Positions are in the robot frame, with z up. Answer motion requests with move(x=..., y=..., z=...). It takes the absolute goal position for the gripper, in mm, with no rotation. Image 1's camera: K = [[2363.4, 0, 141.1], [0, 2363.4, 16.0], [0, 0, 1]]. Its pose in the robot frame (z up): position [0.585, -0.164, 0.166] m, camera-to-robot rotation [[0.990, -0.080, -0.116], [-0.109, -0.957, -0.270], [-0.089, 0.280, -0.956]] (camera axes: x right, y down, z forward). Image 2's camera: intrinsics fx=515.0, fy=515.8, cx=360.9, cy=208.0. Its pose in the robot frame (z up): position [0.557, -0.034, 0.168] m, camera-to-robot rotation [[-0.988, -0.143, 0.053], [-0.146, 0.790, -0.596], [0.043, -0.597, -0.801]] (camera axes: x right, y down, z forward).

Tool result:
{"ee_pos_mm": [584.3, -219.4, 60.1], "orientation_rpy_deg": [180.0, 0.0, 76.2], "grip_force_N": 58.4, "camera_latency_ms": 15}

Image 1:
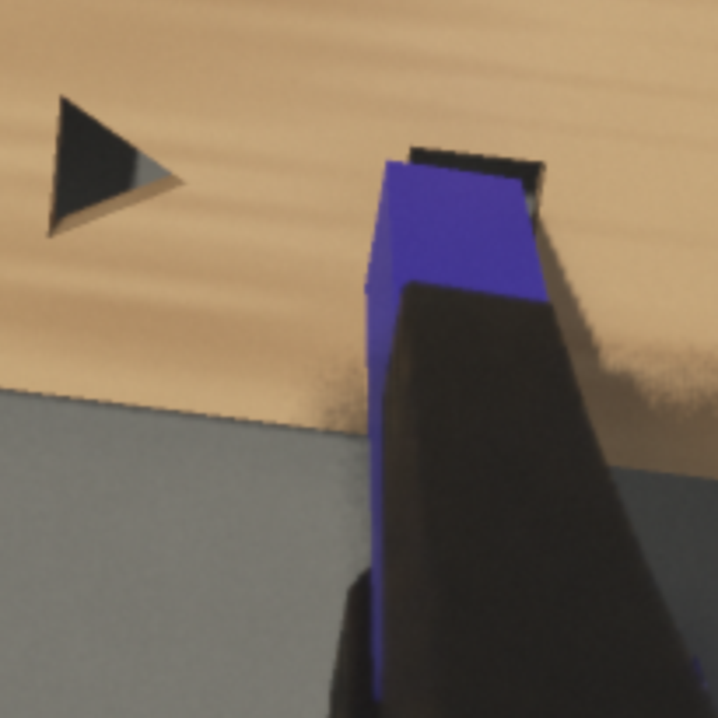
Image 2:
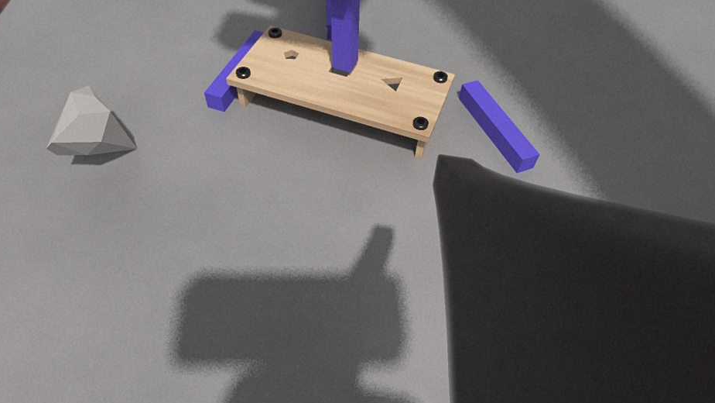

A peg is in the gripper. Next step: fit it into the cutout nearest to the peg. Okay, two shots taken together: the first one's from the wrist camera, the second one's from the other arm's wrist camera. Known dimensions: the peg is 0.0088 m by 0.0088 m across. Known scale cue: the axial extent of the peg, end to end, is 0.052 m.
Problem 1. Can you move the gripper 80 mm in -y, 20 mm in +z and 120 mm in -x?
move(x=464.3, y=-299.4, z=80.1)

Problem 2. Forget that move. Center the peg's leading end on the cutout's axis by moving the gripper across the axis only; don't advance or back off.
move(x=586.2, y=-219.6, z=60.1)
